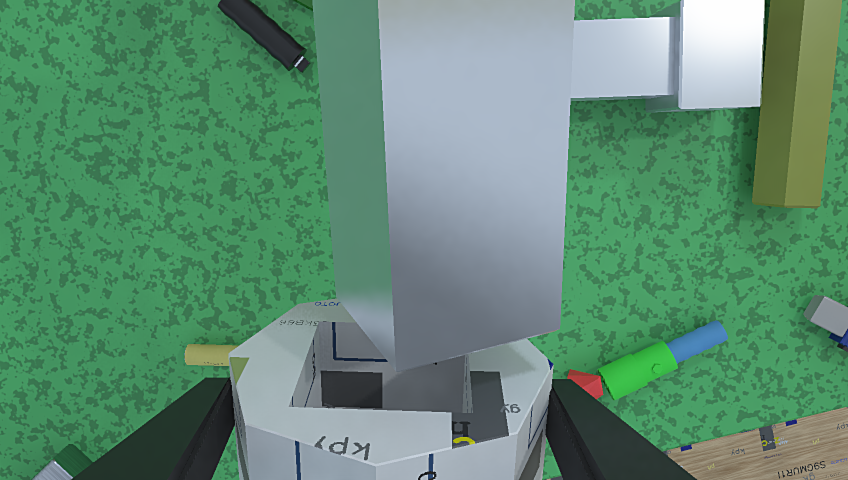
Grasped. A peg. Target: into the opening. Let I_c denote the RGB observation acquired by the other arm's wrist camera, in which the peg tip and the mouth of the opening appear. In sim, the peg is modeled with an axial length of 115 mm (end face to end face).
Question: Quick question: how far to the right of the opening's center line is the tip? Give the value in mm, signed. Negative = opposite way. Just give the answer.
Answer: 10.5
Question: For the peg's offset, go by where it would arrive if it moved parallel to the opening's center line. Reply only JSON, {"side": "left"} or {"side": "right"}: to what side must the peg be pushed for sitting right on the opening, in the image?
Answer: {"side": "left"}
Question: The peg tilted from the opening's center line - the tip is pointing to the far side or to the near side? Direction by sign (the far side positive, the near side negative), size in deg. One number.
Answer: 0
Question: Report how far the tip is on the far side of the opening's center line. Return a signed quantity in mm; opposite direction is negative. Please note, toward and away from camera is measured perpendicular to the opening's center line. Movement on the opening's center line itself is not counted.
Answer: 0.2
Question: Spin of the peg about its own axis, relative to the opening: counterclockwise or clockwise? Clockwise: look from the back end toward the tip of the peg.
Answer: Counterclockwise
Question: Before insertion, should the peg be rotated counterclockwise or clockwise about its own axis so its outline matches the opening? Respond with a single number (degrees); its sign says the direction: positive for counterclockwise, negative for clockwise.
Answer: -26
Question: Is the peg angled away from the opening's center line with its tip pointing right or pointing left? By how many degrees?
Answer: Right, 3°
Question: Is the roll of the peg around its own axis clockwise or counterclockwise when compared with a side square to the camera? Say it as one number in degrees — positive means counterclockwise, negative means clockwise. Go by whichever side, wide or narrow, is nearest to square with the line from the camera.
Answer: 25
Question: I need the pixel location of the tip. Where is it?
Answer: (441, 315)
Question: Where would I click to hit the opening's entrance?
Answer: (387, 362)
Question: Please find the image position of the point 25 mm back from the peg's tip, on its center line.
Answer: (438, 191)
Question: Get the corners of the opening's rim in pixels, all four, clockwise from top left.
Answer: (318, 321), (466, 326), (472, 413), (288, 406)
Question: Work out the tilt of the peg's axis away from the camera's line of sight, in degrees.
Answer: 63°
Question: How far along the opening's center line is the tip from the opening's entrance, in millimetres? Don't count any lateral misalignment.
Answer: 10.5 mm
